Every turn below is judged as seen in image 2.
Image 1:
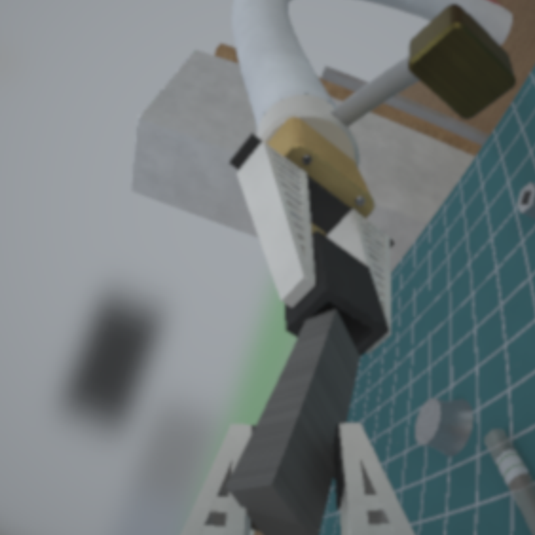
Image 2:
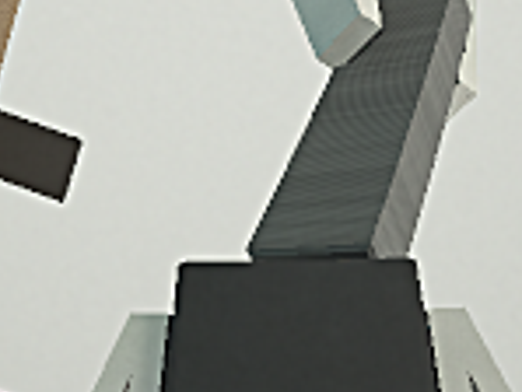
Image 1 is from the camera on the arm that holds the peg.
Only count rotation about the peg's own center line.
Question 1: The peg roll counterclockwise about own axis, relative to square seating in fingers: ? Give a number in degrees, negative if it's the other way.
-27.3
